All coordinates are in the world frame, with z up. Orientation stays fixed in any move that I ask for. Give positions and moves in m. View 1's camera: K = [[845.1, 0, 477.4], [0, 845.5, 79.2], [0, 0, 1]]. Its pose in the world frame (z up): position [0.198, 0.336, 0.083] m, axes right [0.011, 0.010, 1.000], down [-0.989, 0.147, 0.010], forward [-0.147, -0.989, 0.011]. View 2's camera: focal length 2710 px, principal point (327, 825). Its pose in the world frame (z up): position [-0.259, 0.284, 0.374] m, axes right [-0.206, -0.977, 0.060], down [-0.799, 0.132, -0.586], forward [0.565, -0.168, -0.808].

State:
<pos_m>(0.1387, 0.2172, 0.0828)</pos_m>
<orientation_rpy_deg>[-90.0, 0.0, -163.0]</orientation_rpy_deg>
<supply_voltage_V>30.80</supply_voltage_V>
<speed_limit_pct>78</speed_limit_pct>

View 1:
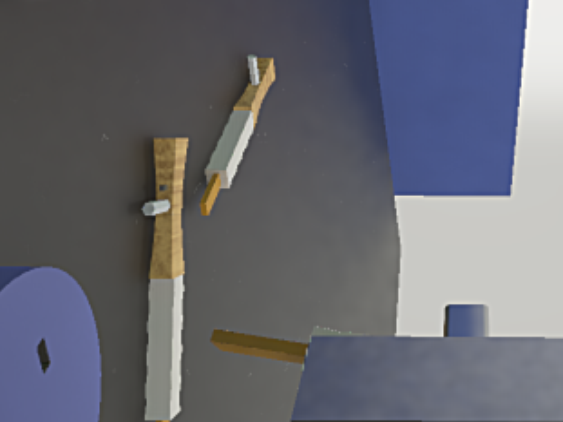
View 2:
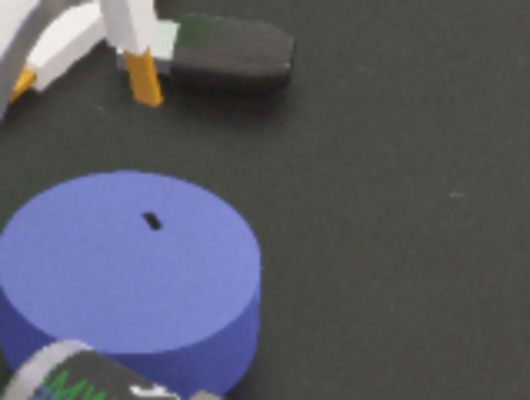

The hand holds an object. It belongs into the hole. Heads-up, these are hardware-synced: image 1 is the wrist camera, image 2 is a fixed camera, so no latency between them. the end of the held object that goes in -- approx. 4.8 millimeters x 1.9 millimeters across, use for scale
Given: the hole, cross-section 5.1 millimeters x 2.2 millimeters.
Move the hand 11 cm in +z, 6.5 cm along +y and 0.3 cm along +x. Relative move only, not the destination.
(0.0030, 0.0650, 0.1100)
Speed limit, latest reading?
78%
